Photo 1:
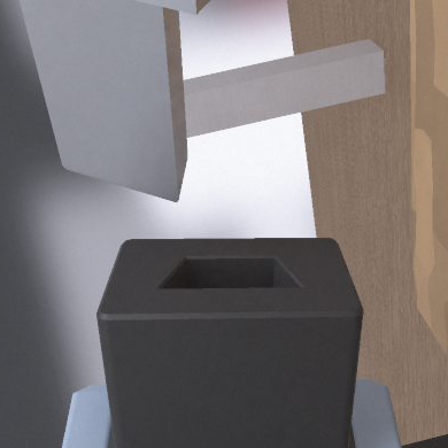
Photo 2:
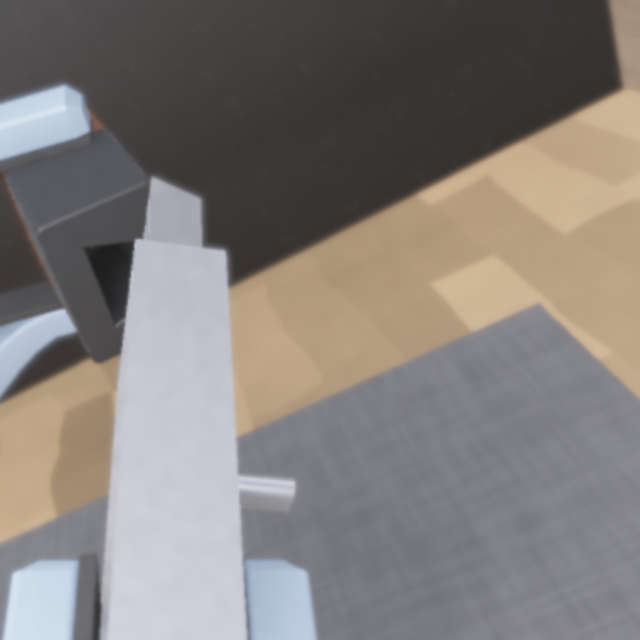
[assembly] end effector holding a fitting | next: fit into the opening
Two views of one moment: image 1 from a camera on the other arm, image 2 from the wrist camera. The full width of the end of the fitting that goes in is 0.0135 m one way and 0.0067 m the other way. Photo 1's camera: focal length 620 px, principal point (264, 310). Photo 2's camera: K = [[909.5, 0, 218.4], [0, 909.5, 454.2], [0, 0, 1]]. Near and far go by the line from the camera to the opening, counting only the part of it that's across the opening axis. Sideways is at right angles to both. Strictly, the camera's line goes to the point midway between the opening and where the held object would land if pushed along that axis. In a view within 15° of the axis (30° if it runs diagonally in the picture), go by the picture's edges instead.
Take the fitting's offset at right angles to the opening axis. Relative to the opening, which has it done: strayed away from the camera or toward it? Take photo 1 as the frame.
away
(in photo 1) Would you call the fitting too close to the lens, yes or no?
No
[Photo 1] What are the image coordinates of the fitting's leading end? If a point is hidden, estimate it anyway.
(135, 168)
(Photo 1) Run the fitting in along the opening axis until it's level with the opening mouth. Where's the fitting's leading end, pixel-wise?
(142, 242)
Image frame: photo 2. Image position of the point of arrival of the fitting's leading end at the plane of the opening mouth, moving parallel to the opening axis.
(149, 198)
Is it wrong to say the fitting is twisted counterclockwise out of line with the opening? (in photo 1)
Yes
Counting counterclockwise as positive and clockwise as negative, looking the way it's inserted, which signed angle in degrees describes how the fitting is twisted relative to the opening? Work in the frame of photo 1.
-23°
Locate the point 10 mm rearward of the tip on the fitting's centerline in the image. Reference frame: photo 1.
(123, 83)
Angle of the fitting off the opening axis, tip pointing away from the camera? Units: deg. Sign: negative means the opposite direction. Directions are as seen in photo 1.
22
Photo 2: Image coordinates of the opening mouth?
(122, 278)
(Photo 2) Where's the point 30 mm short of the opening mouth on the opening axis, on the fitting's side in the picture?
(196, 389)
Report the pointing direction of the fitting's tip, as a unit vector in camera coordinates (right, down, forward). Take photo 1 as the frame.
[-0.04, 0.62, 0.78]
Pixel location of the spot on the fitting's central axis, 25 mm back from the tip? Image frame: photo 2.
(168, 342)
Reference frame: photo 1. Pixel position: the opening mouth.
(230, 271)
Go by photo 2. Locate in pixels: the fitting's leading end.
(170, 223)
